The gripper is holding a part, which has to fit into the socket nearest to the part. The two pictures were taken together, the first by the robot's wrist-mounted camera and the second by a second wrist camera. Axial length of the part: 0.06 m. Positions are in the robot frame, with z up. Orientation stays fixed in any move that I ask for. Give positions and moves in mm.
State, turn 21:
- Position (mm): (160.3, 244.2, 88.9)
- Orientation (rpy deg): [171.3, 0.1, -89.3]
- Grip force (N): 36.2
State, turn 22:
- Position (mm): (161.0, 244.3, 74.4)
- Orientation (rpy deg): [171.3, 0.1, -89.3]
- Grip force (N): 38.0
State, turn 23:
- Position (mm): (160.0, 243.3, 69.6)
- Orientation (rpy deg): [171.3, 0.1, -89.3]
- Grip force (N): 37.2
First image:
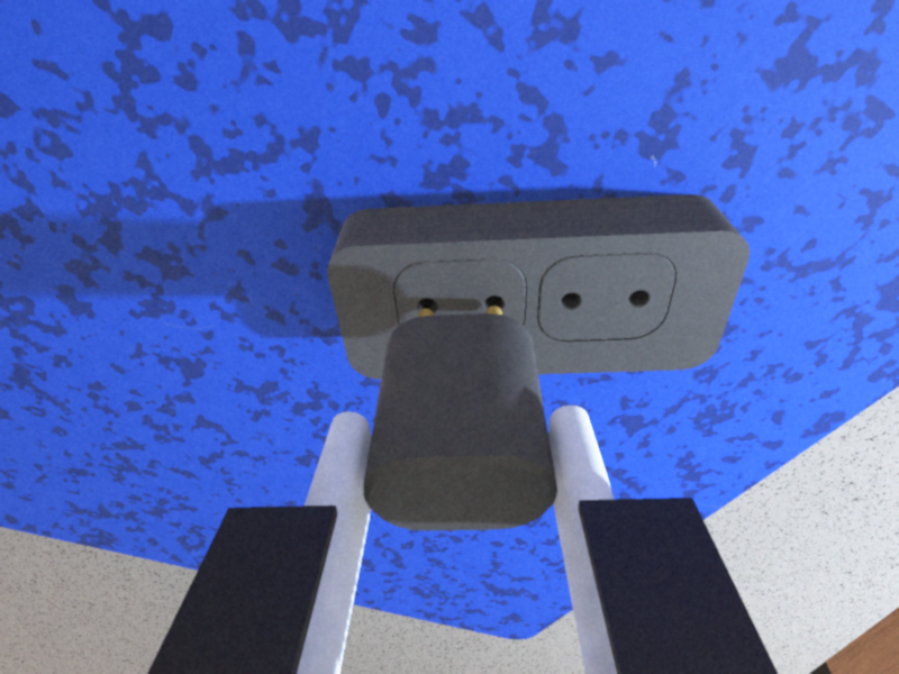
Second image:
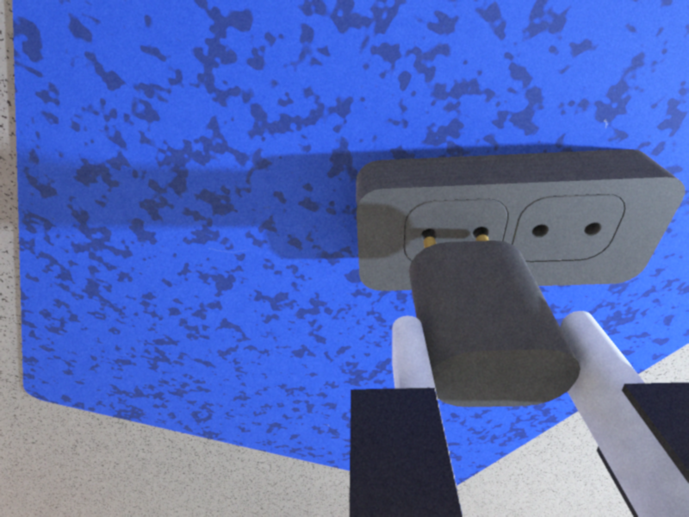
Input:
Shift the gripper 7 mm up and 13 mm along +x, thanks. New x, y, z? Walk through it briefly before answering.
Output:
Now at (160.0, 243.3, 69.6)
Move by (13.0, 0.0, 7.0)
x: 160.0 + 13.0 = 173.0
y: 243.3 + 0.0 = 243.3
z: 69.6 + 7.0 = 76.6
=> (173.0, 243.3, 76.6)
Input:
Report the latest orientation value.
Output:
[171.3, 0.1, -89.3]
